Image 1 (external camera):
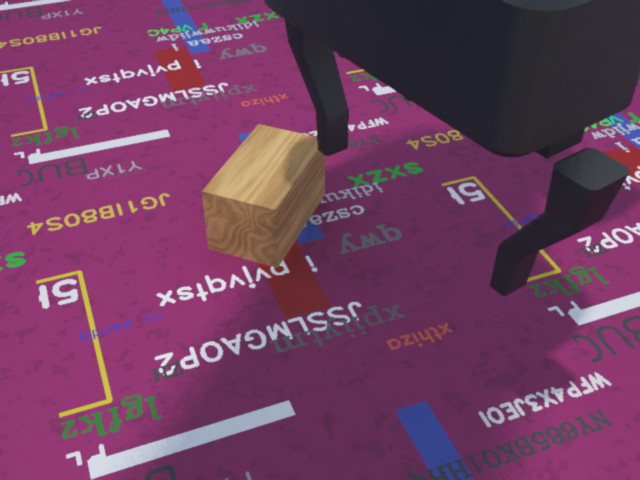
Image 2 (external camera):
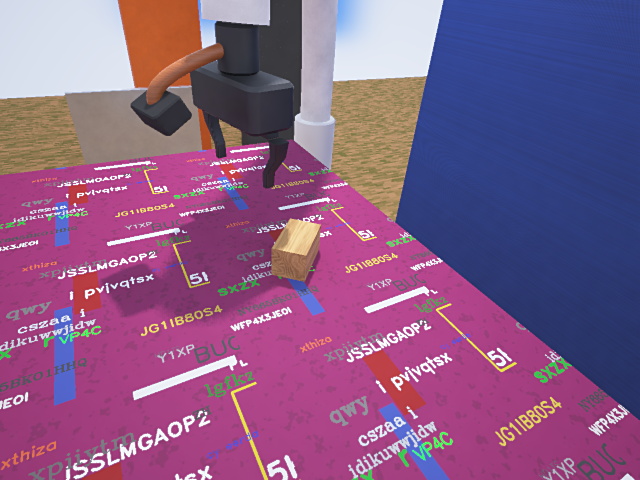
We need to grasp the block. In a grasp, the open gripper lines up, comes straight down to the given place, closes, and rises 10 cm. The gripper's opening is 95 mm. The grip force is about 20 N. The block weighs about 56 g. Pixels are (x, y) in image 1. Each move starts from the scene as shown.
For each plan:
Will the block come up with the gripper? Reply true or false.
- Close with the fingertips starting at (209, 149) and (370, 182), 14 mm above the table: true
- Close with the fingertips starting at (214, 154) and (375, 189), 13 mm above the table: true
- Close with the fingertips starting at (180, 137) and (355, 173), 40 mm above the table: false
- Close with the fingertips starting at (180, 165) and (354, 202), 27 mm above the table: true
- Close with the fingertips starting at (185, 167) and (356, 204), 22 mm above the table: true
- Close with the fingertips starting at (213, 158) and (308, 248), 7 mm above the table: true
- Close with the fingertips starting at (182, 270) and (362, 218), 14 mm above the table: false
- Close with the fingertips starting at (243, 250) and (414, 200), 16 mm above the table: false
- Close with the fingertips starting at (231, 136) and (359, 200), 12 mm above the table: false
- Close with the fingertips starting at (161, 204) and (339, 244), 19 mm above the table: true
